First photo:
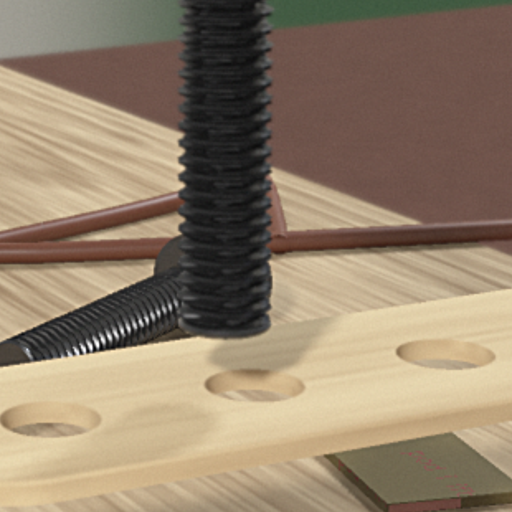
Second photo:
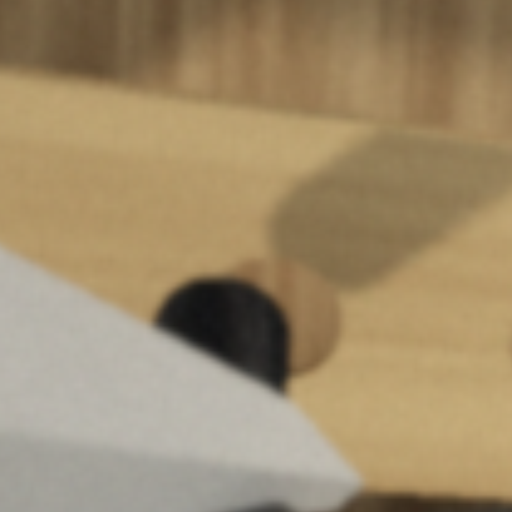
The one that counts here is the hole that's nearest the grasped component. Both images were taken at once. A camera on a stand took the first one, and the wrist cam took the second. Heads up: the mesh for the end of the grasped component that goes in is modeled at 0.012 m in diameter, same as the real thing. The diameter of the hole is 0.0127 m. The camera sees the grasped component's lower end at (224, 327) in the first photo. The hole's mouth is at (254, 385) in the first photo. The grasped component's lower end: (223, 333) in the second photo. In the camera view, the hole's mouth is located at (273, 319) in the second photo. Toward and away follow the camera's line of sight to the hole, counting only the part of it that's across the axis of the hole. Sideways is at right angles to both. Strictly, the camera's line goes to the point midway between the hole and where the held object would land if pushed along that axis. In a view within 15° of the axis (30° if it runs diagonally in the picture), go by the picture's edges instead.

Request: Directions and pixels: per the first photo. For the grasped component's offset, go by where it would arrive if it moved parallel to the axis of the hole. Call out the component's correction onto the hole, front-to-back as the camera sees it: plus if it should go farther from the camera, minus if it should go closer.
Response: +1.3 mm
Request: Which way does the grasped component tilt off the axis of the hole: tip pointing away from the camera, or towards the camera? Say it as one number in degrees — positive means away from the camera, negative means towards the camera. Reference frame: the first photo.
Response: -1.7
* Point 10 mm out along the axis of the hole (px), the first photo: (255, 310)
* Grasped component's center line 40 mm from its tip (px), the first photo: (225, 13)
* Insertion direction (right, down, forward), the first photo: [0.04, 0.97, 0.24]
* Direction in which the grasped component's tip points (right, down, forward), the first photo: [0.04, 0.98, 0.21]
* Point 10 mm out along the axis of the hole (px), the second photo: (268, 352)
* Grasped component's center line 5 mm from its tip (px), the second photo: (220, 348)
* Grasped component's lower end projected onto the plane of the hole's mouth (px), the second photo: (228, 307)
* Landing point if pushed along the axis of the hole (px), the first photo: (223, 387)
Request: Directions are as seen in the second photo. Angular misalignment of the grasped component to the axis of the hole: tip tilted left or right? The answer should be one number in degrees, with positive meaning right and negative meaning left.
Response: -0.4
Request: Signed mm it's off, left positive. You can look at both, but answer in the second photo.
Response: 4.0 mm
